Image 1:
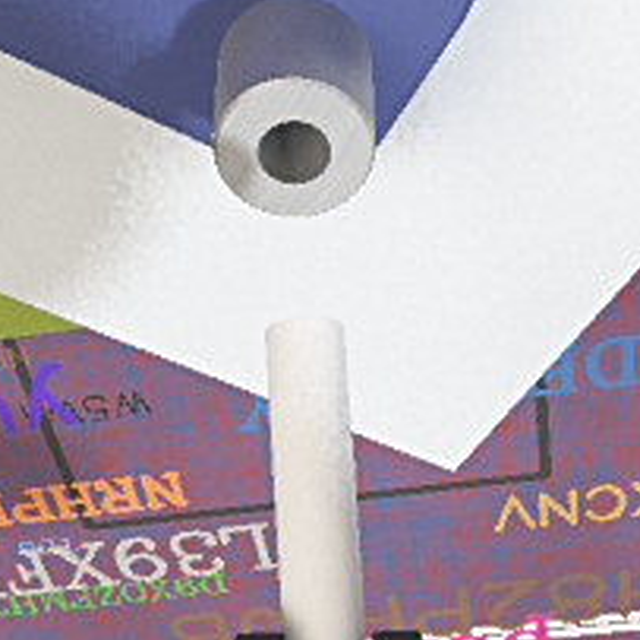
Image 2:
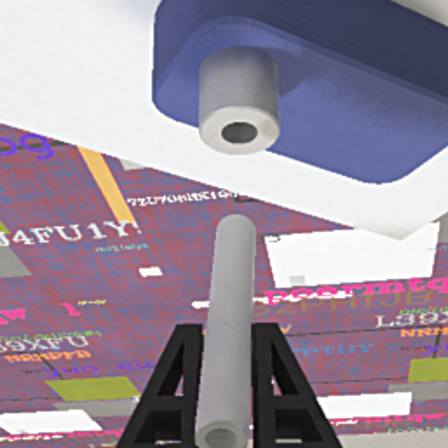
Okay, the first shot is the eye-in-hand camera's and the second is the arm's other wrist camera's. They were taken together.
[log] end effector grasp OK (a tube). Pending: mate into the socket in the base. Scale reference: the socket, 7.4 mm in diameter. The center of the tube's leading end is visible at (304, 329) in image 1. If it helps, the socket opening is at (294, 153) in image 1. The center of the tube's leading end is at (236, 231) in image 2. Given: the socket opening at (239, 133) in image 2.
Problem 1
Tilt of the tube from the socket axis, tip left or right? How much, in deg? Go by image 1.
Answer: Left, 4°

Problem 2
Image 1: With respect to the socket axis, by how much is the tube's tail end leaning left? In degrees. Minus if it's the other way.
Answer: -4

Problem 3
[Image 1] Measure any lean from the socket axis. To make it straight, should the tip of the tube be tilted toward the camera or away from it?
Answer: The tip should be tilted 29° away from the camera.

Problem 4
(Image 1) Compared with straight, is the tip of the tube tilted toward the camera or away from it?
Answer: The tip is tilted 29° toward the camera.

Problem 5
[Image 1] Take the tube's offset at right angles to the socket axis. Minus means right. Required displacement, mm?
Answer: 1.0 mm

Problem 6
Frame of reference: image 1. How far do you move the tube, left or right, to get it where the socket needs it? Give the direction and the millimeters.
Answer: 1.0 mm left

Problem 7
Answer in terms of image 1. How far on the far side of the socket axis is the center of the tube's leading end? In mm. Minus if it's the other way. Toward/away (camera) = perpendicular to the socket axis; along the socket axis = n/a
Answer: 2.0

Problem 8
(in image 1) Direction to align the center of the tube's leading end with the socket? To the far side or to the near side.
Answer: Near side
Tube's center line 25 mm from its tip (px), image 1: (322, 605)
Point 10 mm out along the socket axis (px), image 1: (293, 217)
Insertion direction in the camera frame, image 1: [0.00, -0.78, 0.62]
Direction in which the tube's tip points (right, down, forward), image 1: [-0.06, -0.98, 0.17]
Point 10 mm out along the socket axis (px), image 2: (240, 175)
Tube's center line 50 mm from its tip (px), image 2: (222, 427)
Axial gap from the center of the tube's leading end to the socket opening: 23.4 mm
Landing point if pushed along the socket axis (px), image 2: (234, 126)
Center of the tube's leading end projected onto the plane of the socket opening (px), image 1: (304, 170)
